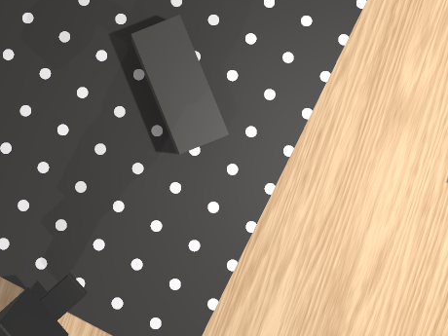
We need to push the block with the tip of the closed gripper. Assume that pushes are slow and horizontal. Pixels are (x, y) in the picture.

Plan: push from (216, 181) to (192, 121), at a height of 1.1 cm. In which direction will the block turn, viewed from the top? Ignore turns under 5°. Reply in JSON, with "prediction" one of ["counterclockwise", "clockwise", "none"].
{"prediction": "none"}
